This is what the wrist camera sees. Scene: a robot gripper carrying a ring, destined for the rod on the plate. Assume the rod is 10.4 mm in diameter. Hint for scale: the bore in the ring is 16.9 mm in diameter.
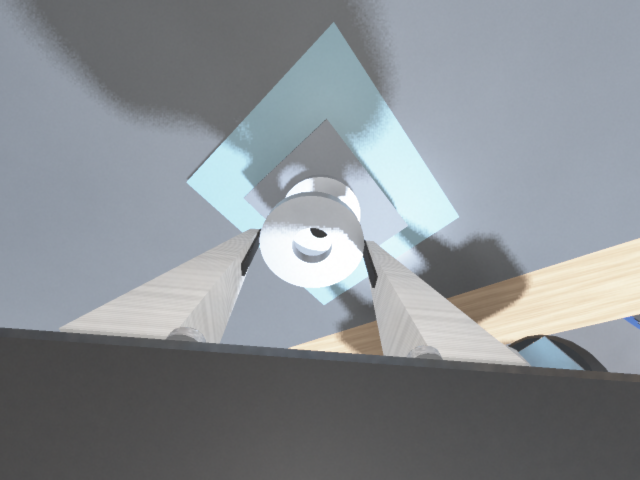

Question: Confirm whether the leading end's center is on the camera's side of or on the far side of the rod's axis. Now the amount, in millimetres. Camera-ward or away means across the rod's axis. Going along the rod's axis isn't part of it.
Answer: Camera's side, 0.9 mm
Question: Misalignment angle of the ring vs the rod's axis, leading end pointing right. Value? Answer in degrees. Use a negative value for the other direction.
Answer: 0
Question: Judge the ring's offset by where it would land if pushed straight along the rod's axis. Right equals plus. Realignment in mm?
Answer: 3.3 mm
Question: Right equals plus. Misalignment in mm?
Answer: -3.3 mm
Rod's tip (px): (320,228)
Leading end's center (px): (312,239)
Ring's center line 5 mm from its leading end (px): (312,244)
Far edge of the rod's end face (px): (319,238)
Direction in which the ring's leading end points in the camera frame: [-0.01, -0.45, 0.89]
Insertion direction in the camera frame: [0.00, -0.45, 0.89]
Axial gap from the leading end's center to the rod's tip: 13.1 mm
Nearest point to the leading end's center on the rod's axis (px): (319,241)
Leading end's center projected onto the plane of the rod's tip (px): (313,226)
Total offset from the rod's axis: 3.4 mm
